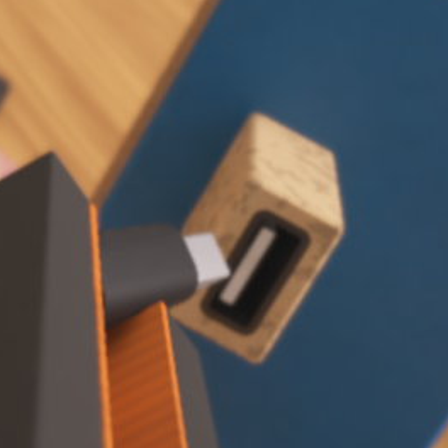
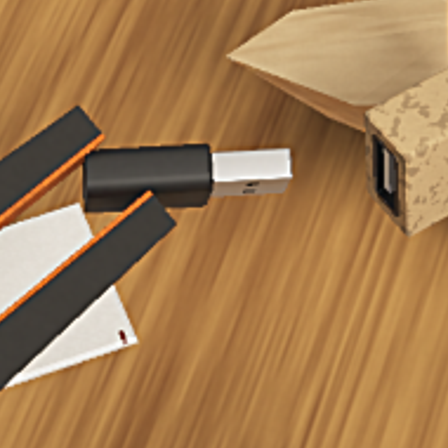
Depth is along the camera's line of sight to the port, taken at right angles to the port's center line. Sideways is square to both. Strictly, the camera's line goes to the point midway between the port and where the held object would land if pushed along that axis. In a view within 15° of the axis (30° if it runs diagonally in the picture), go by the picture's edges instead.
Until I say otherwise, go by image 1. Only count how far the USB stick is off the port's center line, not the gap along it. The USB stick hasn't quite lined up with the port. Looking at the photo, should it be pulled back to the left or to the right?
It should be pulled back to the right.
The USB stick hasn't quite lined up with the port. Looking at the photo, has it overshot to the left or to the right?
It has overshot to the left.
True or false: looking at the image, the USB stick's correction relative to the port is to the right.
True
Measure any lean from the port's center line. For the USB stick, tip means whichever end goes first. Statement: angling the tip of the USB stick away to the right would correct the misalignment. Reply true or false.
false
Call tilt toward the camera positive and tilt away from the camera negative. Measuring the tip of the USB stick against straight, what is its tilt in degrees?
-16.7°
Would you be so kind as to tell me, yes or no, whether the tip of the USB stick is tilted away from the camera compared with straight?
Yes
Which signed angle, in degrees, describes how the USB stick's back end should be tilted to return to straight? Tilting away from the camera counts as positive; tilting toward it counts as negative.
+16.7°
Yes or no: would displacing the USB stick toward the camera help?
No
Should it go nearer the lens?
No
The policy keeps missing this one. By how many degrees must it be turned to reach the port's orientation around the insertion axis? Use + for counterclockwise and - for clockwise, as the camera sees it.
30.9°
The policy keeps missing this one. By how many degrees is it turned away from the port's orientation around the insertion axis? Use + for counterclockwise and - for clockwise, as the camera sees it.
-30.9°
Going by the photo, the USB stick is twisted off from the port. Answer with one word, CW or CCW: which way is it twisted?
CW
